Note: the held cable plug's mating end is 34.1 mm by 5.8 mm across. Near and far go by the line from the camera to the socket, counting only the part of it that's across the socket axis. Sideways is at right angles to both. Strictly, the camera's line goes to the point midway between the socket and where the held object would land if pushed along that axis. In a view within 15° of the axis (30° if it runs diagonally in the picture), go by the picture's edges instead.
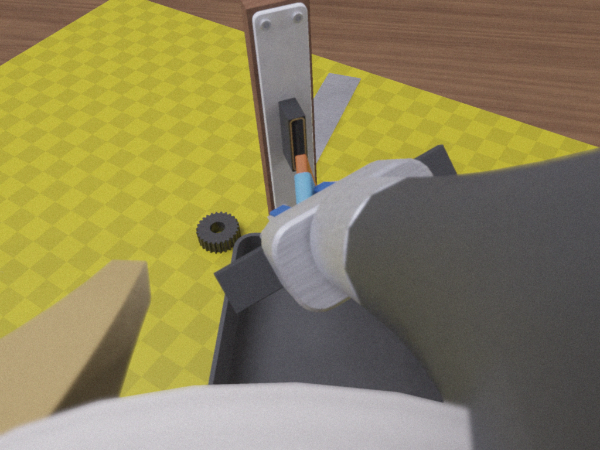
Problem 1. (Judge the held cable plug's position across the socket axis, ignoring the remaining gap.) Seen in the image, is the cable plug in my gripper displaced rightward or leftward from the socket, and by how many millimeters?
Leftward, 3 mm

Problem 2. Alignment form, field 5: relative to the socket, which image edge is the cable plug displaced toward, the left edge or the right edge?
Left edge

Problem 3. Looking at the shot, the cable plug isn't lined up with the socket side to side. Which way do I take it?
Right

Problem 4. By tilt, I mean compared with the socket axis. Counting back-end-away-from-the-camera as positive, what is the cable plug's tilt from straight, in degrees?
9 degrees

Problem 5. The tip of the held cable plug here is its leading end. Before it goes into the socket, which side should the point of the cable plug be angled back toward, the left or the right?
It should be angled back toward the left.

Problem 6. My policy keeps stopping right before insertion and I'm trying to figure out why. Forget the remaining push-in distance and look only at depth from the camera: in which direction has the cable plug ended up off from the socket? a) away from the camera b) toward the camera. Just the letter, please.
a

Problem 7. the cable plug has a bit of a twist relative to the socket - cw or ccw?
ccw

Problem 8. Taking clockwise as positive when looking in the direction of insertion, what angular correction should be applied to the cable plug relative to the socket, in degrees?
11°

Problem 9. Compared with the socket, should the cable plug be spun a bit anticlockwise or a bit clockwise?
clockwise
